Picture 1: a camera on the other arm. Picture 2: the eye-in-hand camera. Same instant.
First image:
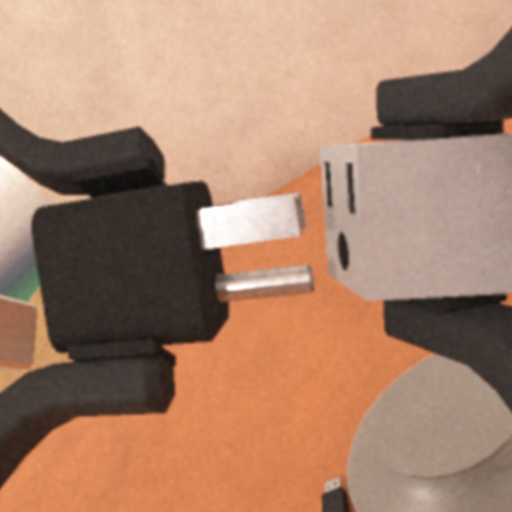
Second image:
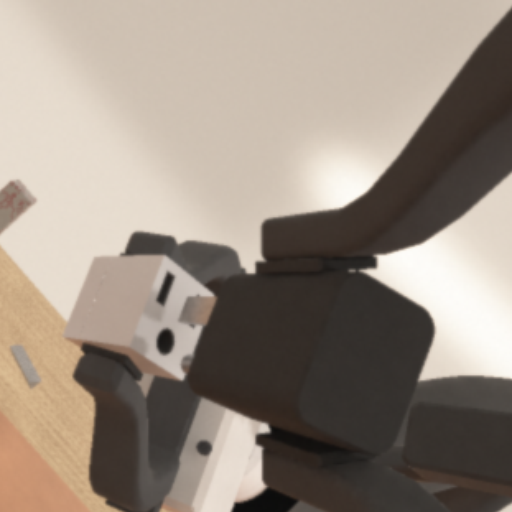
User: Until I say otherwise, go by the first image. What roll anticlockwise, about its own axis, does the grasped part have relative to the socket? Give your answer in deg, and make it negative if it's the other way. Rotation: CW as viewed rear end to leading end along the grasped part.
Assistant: 3

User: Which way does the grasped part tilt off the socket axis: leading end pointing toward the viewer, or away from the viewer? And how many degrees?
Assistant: toward, 16°
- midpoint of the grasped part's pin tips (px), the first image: (306, 243)
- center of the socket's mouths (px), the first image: (341, 216)
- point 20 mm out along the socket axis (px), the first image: (220, 224)
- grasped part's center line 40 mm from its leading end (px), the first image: (84, 271)
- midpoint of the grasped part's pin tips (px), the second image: (197, 340)
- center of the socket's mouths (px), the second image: (173, 319)
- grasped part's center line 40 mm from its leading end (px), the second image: (346, 362)
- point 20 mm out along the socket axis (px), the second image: (249, 326)
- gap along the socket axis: 6 mm
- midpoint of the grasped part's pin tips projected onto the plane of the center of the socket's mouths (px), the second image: (175, 337)
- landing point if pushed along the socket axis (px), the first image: (347, 240)
